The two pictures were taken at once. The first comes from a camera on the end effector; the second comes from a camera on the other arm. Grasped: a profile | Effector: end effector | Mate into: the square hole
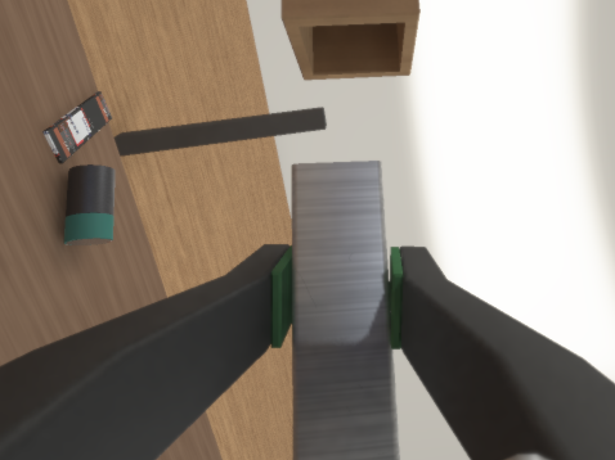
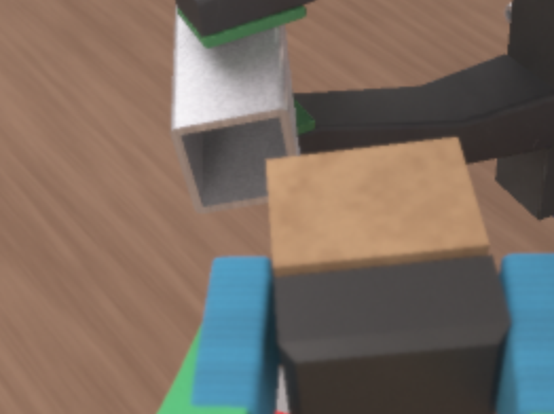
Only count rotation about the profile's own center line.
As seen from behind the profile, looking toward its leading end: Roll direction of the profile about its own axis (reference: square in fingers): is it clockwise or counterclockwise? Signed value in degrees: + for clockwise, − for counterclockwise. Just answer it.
4
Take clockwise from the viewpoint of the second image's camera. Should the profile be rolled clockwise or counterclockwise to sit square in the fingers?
Clockwise
